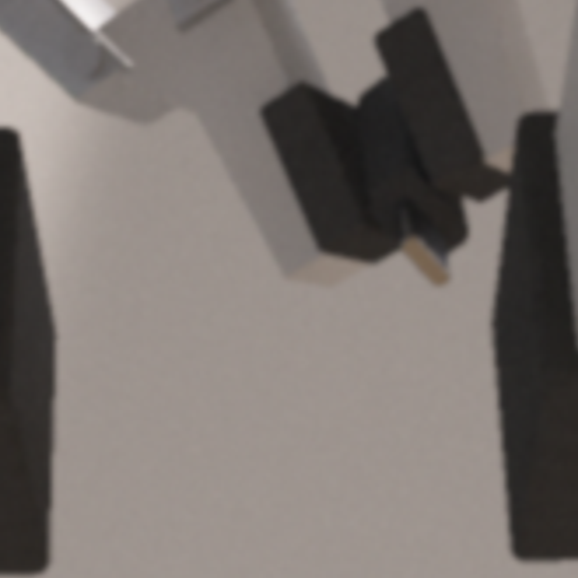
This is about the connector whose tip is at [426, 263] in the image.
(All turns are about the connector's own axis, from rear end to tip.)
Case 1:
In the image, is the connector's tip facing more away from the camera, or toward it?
toward

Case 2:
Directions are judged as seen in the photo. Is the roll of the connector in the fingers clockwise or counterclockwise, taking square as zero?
counterclockwise

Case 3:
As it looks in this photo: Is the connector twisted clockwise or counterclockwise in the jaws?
counterclockwise

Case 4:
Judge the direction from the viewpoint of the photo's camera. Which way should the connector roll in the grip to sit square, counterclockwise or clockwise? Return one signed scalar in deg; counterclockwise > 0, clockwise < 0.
-6.5

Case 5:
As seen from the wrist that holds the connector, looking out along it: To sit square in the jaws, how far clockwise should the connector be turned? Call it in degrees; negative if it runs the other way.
-6.5
